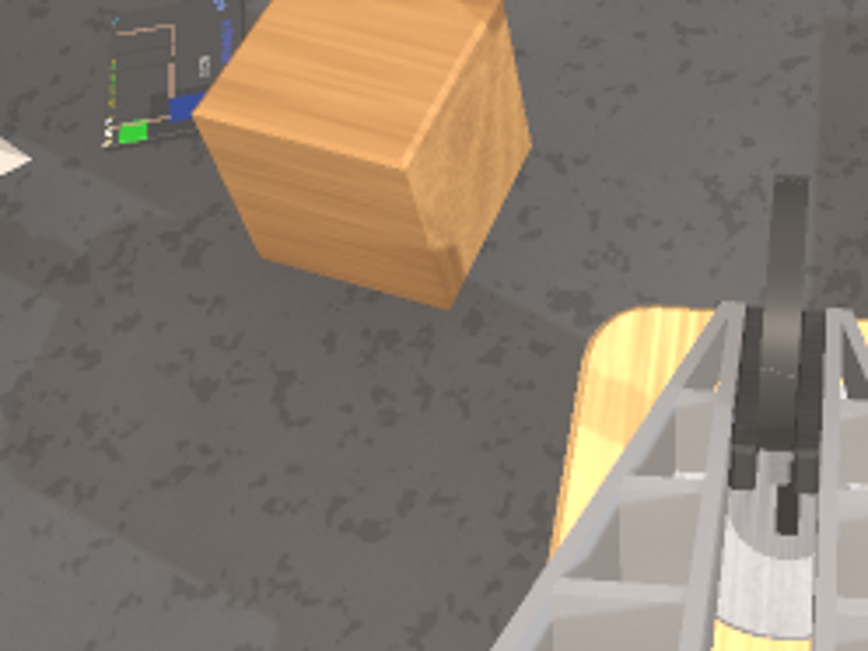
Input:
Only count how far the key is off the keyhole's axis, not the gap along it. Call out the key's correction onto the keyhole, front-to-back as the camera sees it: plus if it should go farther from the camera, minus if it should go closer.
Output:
-2.1 mm
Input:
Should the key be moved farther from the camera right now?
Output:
No
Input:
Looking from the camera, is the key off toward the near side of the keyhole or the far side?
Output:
Far side
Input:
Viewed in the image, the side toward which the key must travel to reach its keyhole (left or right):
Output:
Right
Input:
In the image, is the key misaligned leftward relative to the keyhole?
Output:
Yes
